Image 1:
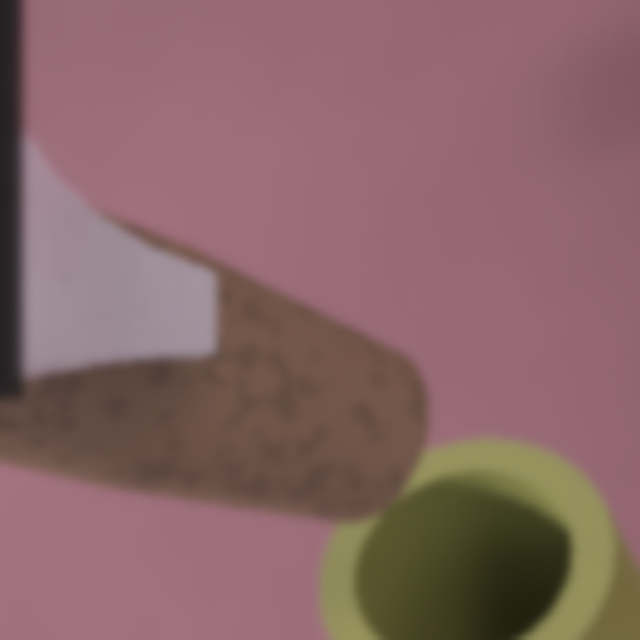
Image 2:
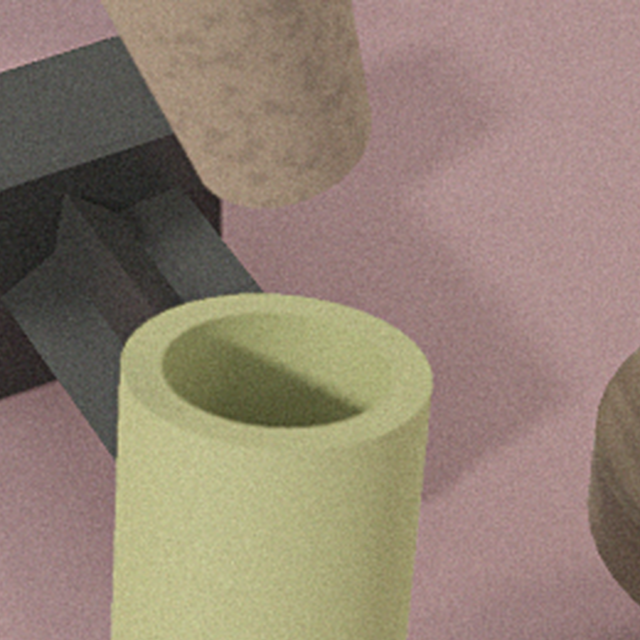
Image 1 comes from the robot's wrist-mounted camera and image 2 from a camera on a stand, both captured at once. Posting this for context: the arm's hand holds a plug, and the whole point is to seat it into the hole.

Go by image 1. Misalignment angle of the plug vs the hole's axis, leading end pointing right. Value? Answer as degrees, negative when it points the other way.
27.8
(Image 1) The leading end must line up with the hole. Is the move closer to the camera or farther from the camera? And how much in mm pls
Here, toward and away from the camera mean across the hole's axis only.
0.6 mm closer
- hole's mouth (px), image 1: (459,564)
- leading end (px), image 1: (361,435)
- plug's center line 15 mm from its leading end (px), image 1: (215,389)
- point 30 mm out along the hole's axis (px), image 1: (329,376)
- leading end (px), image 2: (282,136)
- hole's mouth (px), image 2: (276,368)
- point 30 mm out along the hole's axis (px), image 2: (298,38)
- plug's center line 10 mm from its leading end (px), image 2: (251,51)
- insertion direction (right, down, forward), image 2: [-0.06, 0.83, 0.56]
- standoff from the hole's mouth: 21.5 mm
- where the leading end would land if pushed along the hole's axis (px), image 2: (267,369)
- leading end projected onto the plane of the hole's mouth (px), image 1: (450,563)
